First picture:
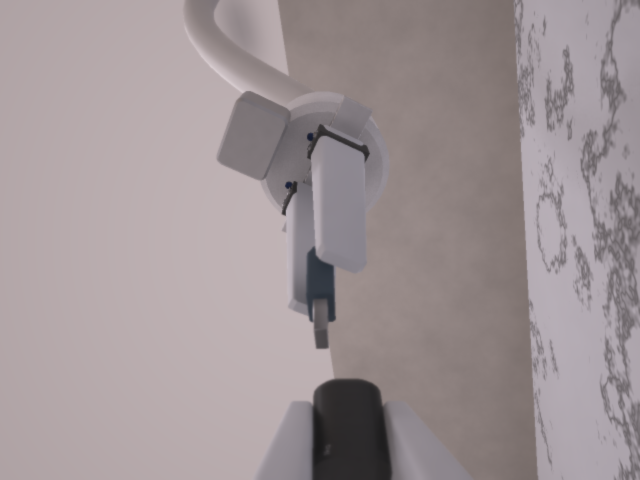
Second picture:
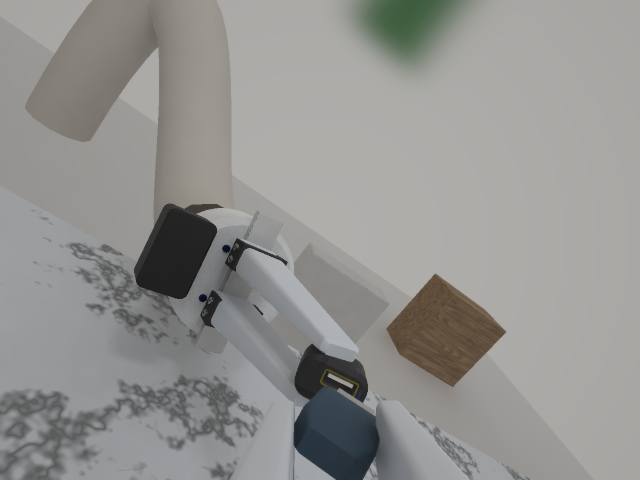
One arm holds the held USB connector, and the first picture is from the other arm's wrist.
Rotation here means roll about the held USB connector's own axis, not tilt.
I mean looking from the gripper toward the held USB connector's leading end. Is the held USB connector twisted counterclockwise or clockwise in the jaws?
clockwise

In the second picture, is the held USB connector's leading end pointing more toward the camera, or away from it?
away

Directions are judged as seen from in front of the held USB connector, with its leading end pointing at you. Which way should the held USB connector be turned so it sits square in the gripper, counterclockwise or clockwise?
clockwise
